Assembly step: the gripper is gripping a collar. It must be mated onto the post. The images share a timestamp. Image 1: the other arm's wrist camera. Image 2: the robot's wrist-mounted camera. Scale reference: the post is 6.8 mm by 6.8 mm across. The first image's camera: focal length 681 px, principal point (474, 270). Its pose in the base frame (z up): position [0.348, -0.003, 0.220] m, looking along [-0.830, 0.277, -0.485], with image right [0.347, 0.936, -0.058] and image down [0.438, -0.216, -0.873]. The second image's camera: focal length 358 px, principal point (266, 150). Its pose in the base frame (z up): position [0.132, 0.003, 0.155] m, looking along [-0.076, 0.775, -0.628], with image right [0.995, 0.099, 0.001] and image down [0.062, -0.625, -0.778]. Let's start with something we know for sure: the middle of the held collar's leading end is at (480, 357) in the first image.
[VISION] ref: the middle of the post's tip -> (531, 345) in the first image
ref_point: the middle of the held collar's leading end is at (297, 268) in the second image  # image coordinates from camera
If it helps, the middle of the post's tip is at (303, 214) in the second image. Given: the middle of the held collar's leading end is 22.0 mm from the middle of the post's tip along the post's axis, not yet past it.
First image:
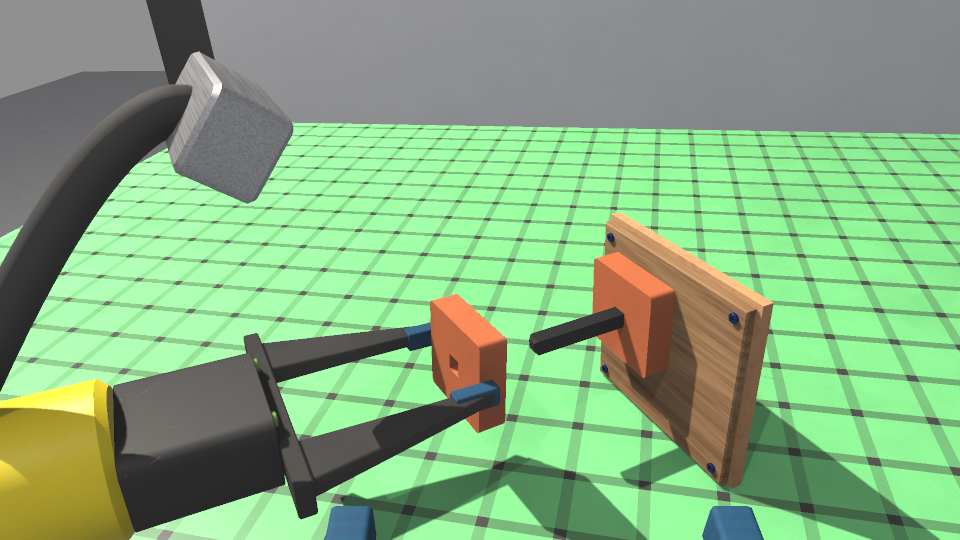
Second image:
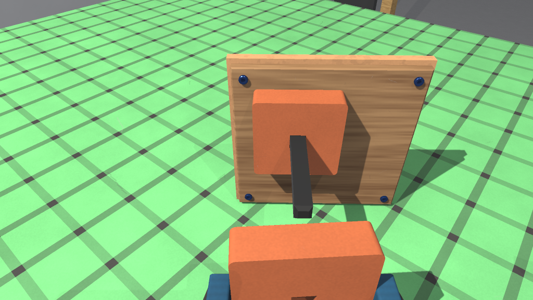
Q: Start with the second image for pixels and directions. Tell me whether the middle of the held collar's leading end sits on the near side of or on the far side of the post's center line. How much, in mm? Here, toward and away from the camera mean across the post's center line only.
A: 0.5 mm to the near side
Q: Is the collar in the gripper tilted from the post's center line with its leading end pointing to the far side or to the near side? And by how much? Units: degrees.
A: 3° to the far side
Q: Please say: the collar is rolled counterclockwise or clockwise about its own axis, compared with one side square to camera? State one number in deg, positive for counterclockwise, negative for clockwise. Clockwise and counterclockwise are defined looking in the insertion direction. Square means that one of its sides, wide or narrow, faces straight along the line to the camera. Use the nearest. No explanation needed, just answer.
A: -8
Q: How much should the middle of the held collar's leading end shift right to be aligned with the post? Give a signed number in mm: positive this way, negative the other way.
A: +3.0
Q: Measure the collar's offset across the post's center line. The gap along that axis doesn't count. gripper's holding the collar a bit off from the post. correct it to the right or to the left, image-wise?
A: to the right
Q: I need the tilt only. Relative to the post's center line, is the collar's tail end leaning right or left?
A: Right
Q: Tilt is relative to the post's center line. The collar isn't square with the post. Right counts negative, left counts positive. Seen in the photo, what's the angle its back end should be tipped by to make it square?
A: 5°
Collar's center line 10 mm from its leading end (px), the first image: (458, 364)
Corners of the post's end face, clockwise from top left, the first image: (529, 339), (533, 344), (533, 352), (529, 347)
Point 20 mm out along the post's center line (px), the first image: (487, 359)
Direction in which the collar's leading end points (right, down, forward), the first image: [0.87, -0.22, 0.44]
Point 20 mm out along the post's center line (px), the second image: (307, 263)
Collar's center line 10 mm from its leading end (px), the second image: (302, 297)
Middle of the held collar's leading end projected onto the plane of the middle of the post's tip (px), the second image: (294, 214)
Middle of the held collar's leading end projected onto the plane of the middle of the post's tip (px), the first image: (527, 341)
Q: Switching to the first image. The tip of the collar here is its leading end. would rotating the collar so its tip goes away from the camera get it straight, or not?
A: no
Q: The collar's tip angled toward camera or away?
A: away
